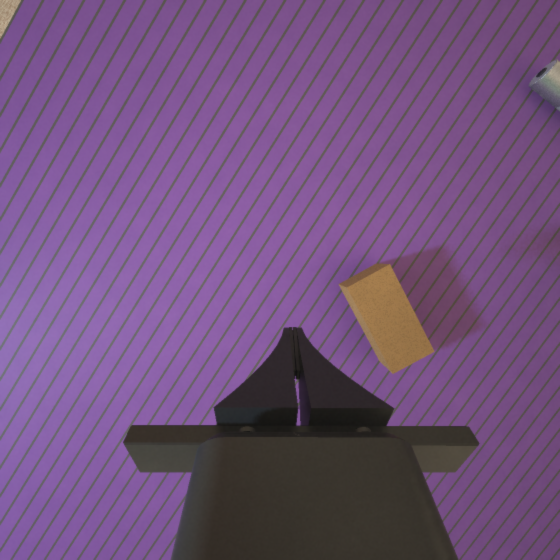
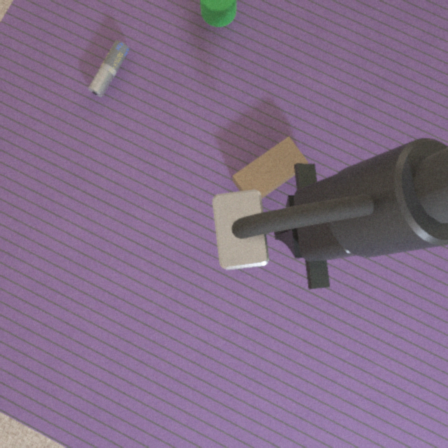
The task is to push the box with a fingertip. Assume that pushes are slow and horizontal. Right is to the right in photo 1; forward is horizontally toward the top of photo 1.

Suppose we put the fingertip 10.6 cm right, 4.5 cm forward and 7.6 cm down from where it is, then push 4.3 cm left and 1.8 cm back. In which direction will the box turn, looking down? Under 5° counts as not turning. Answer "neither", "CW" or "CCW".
CCW
